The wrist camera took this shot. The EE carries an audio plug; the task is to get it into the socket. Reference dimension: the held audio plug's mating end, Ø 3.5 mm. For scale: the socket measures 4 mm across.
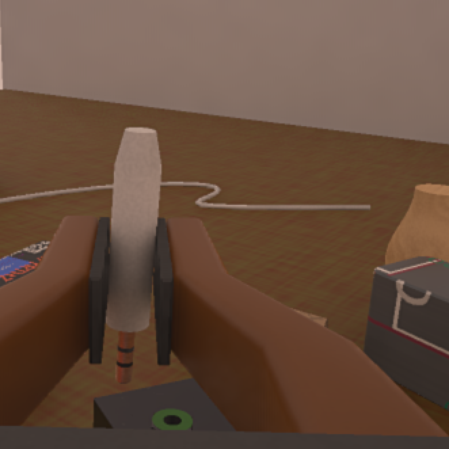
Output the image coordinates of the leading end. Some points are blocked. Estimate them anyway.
(123, 381)

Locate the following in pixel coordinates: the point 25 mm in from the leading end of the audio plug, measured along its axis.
(130, 273)

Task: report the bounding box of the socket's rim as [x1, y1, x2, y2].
[163, 415, 181, 425]

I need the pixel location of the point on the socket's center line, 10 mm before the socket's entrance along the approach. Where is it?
(174, 379)

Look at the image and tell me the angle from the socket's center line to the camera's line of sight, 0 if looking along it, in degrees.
57

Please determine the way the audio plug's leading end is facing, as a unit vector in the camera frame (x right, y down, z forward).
[-0.06, 0.95, 0.31]

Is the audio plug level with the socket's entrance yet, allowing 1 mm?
No

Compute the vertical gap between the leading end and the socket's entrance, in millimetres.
7.3

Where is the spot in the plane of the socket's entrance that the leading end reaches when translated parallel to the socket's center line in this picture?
(122, 410)

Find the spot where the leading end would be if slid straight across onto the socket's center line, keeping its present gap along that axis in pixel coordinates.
(173, 390)

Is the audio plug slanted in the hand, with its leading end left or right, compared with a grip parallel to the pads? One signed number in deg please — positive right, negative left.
-3

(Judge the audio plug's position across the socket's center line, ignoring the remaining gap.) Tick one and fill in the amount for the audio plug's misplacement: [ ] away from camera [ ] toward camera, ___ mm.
Away from camera, 3.0 mm

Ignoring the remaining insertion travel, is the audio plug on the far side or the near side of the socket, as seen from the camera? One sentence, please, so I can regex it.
It is on the far side.

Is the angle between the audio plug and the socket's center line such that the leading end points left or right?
Left

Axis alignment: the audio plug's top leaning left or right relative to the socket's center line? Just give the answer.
Right

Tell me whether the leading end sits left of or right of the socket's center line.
Left

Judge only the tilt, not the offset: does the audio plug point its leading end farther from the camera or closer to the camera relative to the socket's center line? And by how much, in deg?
0°

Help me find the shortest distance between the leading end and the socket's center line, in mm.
11.2
